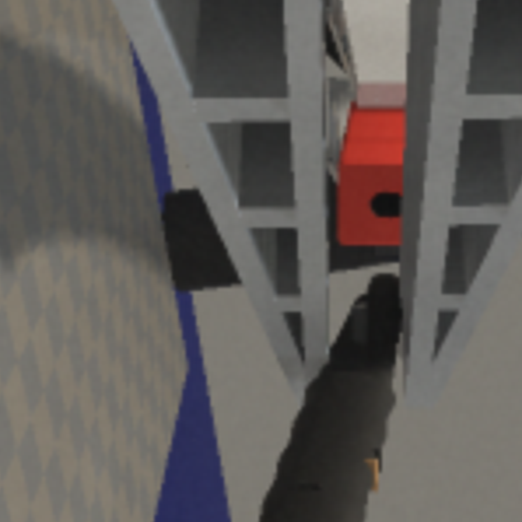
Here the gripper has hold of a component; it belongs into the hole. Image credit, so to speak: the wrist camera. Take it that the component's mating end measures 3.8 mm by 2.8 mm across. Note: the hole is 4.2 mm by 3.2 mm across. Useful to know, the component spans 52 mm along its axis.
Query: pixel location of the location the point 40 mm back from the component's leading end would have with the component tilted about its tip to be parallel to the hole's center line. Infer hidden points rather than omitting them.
[366, 493]

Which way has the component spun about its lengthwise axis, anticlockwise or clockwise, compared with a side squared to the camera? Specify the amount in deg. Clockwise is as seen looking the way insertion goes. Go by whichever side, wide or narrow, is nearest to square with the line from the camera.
Can't tell exactly from this view: somewhere between 9° anticlockwise and 37° anticlockwise. I'd look again from closer, or from another side.

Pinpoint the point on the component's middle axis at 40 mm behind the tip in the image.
[320, 490]

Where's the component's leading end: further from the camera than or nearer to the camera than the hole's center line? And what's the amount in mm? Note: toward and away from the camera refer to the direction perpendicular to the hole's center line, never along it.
Further, 4.7 mm

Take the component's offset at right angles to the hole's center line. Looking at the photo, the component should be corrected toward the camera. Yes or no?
Yes

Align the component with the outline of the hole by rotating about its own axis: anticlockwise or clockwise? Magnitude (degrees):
Can't tell exactly from this view: somewhere between 24° clockwise and 4° anticlockwise. I'd look again from closer, or from another side.

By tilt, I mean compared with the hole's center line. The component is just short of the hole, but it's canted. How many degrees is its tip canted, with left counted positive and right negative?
-6°

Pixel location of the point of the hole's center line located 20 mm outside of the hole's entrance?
[380, 279]

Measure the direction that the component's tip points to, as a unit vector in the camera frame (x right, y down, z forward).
[0.19, -0.45, 0.87]

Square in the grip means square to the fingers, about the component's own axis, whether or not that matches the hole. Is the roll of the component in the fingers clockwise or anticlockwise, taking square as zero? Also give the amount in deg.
Can't tell exactly from this view: probably between 13° clockwise and 15° anticlockwise. I'd look again from closer, or from another side.

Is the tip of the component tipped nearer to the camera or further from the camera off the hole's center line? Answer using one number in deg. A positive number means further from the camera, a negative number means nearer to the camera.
-1

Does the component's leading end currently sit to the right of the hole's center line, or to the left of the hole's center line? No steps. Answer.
Right

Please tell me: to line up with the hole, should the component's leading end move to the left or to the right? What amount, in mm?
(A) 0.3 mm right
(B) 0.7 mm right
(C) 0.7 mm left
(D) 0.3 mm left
C

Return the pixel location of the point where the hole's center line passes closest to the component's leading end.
[383, 245]

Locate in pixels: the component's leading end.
[386, 283]

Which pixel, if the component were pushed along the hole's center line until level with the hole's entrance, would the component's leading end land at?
[390, 241]
